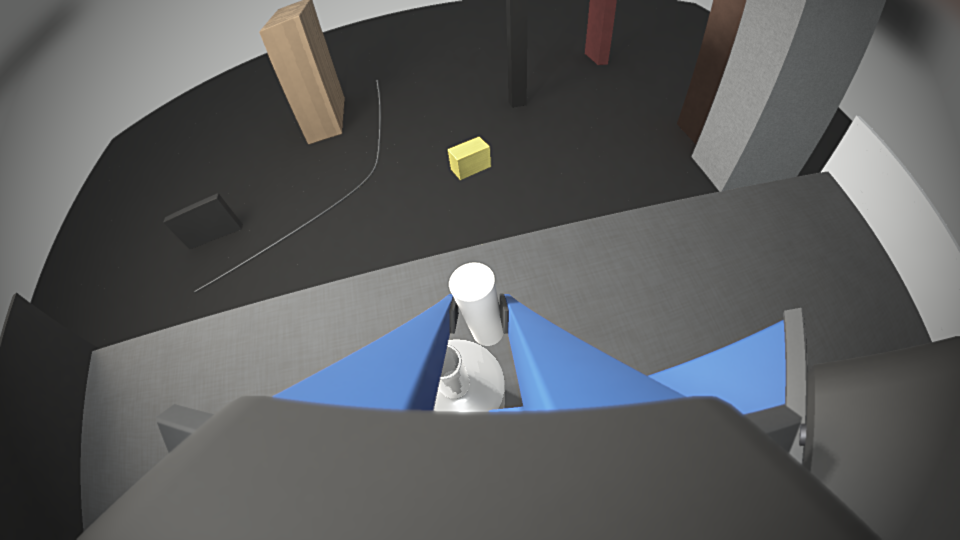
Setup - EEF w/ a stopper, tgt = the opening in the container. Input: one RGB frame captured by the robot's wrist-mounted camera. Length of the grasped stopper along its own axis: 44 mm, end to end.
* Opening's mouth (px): (442, 361)
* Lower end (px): (488, 331)
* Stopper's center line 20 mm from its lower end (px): (481, 311)
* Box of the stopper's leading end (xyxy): [473, 318, 503, 345]
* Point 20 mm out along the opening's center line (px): (435, 347)
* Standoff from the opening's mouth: 0.0106 m
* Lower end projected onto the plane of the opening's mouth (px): (489, 339)
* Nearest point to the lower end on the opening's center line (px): (439, 354)

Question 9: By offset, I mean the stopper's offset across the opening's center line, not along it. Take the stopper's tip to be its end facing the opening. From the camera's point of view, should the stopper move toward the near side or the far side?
Toward the near side.

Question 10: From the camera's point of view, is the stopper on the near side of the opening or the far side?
The far side.

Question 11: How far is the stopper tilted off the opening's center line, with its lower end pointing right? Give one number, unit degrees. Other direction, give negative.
+4.7

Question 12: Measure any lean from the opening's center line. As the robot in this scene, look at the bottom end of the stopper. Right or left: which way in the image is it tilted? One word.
right

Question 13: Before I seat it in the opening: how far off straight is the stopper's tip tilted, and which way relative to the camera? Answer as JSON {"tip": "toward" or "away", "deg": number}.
{"tip": "toward", "deg": 5.2}

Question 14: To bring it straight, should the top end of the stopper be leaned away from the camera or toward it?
Lean it 5.2 degrees toward the camera.
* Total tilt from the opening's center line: 7.0°
